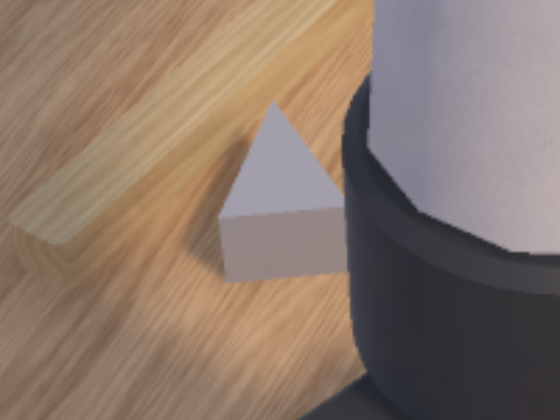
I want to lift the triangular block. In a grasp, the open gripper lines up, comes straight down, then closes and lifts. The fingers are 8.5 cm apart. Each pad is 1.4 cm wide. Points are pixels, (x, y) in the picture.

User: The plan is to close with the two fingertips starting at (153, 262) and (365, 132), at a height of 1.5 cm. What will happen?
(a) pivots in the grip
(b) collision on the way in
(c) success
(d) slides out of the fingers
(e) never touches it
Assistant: c
